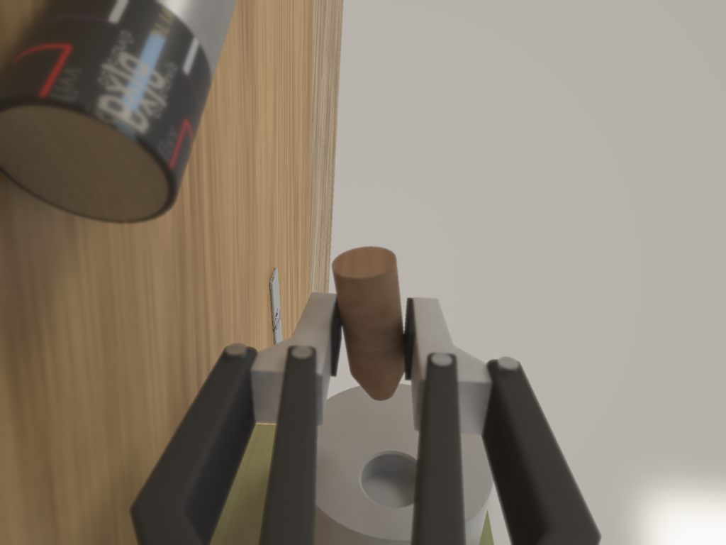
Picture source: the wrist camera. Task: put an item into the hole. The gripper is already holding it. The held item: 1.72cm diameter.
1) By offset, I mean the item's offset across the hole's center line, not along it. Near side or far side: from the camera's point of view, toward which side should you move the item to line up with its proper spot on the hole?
Near side

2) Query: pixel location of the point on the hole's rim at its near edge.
[391, 506]

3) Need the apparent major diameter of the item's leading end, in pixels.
26

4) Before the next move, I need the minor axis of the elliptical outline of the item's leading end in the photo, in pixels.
18

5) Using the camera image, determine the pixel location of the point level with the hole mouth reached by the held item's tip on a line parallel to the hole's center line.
[378, 446]

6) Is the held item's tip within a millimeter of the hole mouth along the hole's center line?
no

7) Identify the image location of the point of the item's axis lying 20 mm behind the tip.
[374, 339]

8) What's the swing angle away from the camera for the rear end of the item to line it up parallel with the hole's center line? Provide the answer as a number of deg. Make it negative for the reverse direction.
1

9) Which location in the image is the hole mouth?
[393, 478]

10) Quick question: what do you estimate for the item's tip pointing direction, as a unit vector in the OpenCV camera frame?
[0.12, 0.86, 0.50]

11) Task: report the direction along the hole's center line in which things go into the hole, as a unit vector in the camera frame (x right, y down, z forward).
[-0.03, 0.87, 0.49]

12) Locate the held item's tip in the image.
[381, 391]

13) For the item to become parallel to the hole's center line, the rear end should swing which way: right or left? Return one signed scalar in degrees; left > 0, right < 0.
-9

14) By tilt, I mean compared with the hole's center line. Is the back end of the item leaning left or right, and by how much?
Left, 9°

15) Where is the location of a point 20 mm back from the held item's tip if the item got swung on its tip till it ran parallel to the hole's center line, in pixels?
[385, 339]
